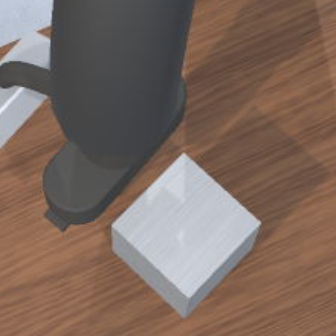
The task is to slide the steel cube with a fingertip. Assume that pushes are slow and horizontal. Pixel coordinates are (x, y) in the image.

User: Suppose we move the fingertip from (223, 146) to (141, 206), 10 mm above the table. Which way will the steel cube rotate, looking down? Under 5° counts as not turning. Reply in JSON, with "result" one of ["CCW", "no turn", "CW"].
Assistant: {"result": "CCW"}
